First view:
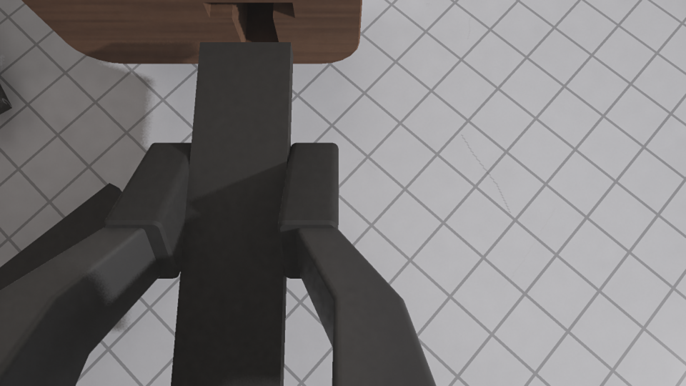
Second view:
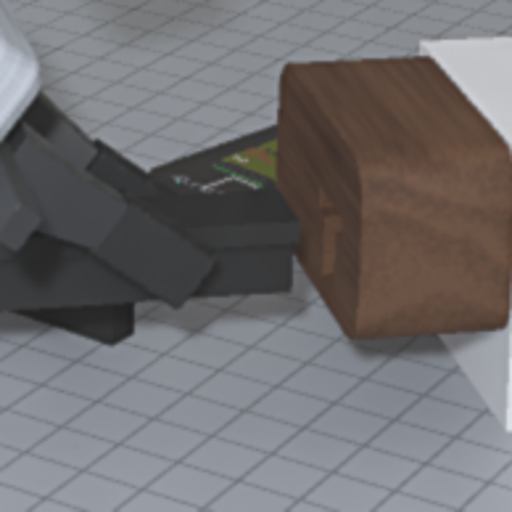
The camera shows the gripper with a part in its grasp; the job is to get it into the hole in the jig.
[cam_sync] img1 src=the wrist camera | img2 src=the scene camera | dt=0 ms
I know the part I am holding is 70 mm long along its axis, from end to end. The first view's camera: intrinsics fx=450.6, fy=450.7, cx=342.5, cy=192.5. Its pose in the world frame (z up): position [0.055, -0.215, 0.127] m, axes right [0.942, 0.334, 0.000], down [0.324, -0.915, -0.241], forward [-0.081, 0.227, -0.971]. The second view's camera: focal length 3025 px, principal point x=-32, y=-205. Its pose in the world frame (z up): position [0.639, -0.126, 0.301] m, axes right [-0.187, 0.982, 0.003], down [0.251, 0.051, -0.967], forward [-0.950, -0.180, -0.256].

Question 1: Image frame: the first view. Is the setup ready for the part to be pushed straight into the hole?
Yes. It's lined up and straight, so guide it straight in.
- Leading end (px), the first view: x=254, y=65
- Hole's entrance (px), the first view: x=256, y=29
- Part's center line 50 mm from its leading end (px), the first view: x=242, y=292
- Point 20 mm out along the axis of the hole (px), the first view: x=251, y=109
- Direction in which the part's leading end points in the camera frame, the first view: [0.00, -0.97, 0.24]
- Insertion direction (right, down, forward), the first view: [0.00, -0.97, 0.24]
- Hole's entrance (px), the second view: x=329, y=242
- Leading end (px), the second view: x=288, y=244
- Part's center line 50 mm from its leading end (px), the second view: x=64, y=258
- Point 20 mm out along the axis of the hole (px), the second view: x=240, y=247
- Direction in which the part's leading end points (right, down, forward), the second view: [0.99, -0.04, 0.15]
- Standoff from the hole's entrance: 9.3 mm
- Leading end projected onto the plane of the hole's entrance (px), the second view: x=329, y=242
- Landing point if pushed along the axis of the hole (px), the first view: x=256, y=29
